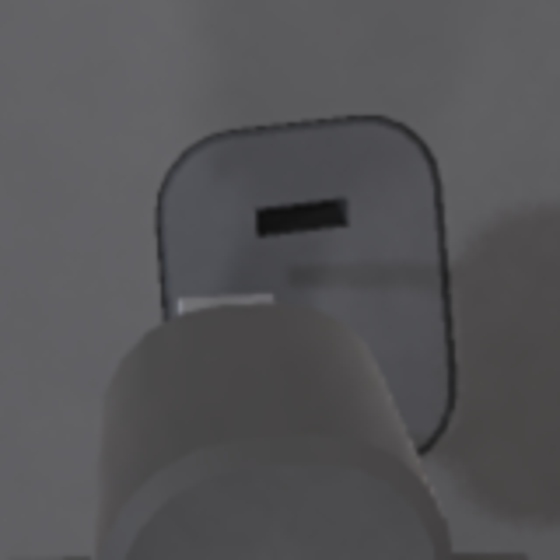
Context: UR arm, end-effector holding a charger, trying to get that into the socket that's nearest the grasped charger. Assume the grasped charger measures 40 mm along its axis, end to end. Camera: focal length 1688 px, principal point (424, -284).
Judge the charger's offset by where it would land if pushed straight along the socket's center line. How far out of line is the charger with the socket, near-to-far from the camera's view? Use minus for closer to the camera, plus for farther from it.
+1.9 mm
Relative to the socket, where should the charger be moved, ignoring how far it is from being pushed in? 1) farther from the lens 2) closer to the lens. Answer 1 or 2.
2
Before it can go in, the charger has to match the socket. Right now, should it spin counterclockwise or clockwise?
counterclockwise
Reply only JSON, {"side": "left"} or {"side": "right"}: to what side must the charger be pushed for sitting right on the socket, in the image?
{"side": "right"}
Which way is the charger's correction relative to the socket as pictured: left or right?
Right
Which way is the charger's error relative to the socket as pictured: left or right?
Left
